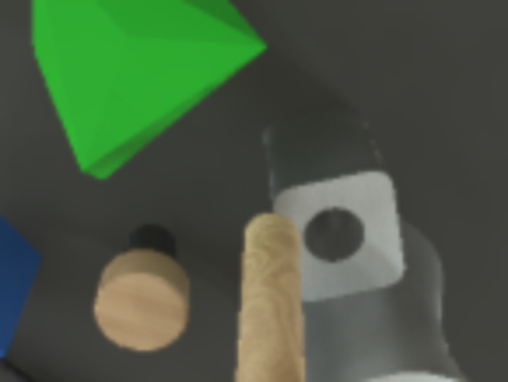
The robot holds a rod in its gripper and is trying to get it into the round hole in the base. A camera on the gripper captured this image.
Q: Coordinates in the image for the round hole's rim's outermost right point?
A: (364, 229)
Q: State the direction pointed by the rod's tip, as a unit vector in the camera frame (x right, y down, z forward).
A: [0.06, -0.55, 0.83]
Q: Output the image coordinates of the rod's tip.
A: (271, 236)
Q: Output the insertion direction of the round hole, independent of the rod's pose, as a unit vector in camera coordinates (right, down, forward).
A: [0.00, -0.50, 0.87]
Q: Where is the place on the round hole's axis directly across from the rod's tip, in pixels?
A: (338, 254)
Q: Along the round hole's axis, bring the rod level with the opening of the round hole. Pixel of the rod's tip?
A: (269, 217)
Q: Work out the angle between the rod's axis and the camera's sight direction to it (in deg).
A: 33°
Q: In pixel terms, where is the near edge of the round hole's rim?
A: (329, 208)
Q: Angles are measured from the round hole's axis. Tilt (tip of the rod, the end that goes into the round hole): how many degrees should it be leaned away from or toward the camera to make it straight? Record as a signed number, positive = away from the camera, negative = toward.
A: 3°
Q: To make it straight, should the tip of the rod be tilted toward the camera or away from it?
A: The tip should be tilted 3° away from the camera.
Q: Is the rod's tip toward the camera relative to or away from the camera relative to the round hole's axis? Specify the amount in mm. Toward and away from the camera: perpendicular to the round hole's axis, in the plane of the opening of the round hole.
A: Toward, 9.0 mm
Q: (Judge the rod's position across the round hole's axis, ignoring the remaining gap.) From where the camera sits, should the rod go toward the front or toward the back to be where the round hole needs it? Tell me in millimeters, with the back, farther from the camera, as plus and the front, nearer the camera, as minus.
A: +9.0 mm
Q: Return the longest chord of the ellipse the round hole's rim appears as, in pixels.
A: 62 px
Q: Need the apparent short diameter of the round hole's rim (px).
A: 54 px
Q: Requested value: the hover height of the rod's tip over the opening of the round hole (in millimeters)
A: 10.1 mm
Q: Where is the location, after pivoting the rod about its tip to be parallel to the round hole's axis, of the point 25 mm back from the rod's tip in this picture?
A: (277, 289)
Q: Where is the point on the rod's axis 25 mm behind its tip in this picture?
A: (271, 294)
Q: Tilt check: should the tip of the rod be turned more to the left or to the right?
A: left
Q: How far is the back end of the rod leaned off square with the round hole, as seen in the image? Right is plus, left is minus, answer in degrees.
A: -4°
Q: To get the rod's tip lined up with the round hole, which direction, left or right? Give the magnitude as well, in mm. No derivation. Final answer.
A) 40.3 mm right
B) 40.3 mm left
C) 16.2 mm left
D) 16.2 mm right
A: D
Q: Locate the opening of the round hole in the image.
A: (334, 235)
